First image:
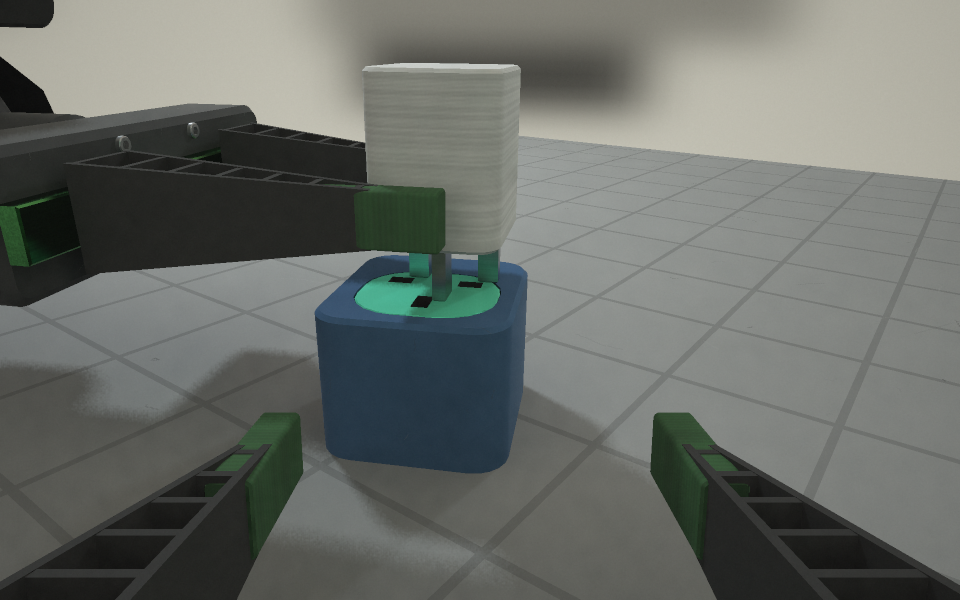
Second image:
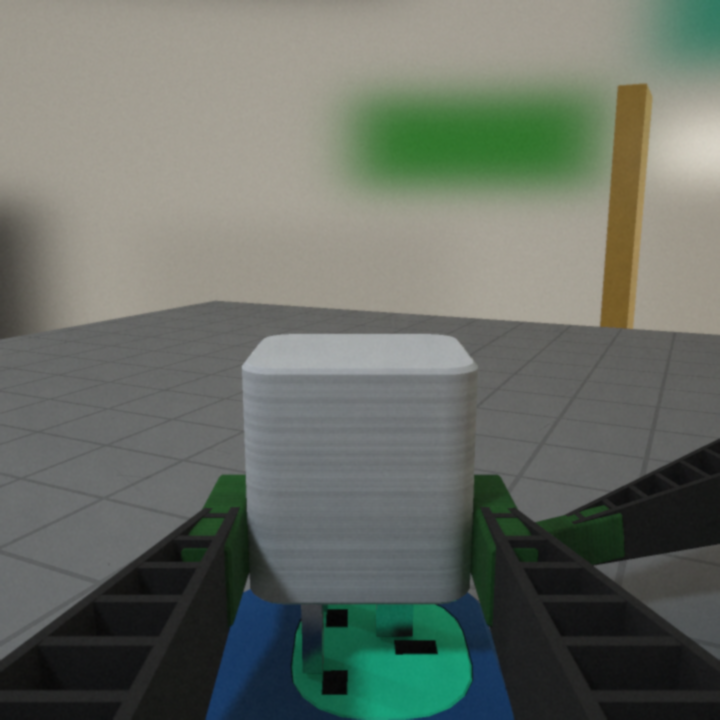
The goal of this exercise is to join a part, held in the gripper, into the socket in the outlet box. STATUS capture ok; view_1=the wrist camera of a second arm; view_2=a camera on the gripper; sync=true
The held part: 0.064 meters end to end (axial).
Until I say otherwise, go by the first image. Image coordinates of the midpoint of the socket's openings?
[428, 292]
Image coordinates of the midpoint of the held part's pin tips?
[447, 288]
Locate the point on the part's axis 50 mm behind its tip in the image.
[447, 118]
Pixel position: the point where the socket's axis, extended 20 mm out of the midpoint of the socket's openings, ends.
[427, 227]
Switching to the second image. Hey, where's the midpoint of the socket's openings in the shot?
[380, 647]
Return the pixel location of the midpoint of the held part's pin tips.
[360, 633]
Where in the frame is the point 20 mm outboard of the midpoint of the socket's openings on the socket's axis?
[381, 561]
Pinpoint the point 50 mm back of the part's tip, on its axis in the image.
[360, 415]
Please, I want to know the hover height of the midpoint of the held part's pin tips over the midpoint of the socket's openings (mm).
0 mm
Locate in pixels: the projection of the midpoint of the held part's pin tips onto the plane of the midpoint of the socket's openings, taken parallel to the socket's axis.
[360, 633]
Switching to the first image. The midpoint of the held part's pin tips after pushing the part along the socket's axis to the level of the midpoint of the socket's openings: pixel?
[447, 288]
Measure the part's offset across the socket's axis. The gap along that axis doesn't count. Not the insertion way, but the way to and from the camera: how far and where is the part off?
3 mm too far from the camera
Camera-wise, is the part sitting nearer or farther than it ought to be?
farther
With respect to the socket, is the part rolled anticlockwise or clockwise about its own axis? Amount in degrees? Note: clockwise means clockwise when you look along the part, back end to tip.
Clockwise, 1 degree
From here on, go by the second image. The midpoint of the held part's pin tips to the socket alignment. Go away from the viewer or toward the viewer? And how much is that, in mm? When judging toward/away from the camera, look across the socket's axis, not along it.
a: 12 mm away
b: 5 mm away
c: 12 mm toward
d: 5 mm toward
d
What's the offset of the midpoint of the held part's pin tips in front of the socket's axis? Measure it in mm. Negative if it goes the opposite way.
-5
